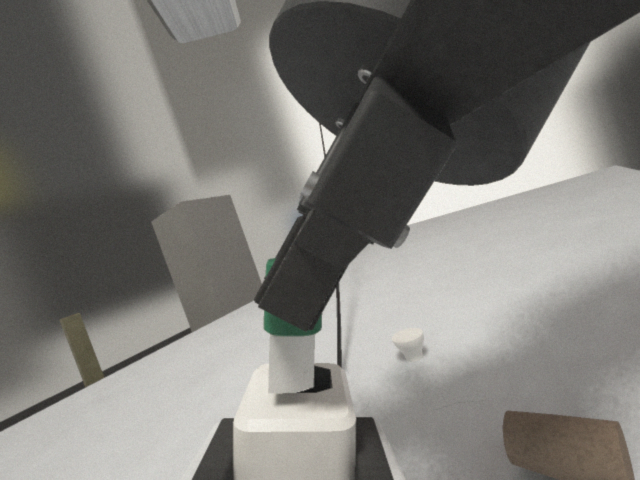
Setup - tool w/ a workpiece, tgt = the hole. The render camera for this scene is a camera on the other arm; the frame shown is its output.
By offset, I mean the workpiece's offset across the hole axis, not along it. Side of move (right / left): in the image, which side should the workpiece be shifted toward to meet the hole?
Right

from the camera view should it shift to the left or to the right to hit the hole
to the right

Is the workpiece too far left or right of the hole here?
left

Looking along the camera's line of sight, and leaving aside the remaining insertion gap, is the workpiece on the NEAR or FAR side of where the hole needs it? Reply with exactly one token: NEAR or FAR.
NEAR

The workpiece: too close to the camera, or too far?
Too close

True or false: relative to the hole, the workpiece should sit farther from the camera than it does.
True

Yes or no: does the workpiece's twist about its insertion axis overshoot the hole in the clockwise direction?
No

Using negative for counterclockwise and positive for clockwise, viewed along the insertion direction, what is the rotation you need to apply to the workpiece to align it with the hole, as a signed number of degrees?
+5°
